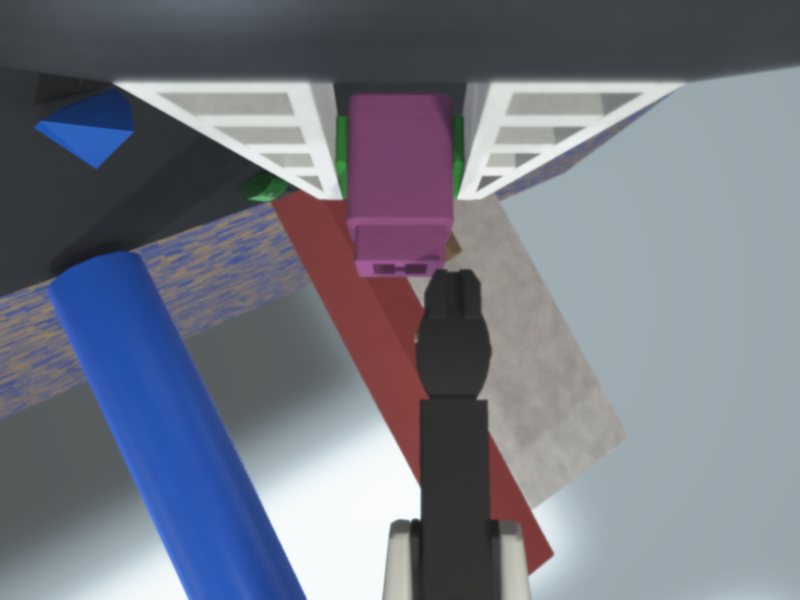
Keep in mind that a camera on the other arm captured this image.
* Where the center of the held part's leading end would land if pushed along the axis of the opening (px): (451, 260)
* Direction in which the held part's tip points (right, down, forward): [0.00, -0.98, 0.19]
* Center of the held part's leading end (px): (451, 273)
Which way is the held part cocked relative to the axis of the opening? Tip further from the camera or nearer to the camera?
Further
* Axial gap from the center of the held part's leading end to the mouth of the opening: 2 mm
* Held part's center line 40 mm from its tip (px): (454, 521)
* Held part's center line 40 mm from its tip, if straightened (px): (454, 520)
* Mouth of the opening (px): (399, 269)
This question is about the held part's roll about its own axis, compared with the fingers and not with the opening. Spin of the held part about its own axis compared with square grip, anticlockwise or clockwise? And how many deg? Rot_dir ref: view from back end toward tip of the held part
Clockwise, 9°
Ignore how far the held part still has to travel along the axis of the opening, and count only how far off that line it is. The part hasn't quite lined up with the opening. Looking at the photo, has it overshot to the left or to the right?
It has overshot to the right.
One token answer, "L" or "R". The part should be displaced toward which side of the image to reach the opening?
L
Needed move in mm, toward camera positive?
-7 mm
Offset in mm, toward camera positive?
7 mm
